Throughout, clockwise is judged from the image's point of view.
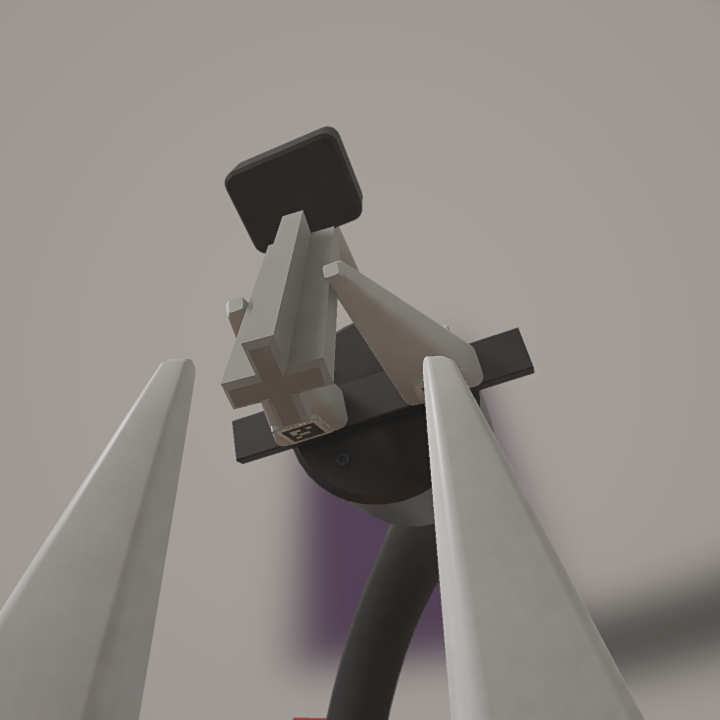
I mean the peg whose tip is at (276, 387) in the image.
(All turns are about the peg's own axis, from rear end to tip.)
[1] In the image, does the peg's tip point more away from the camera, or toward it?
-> toward
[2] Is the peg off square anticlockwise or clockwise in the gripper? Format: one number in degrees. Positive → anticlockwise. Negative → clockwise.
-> -5
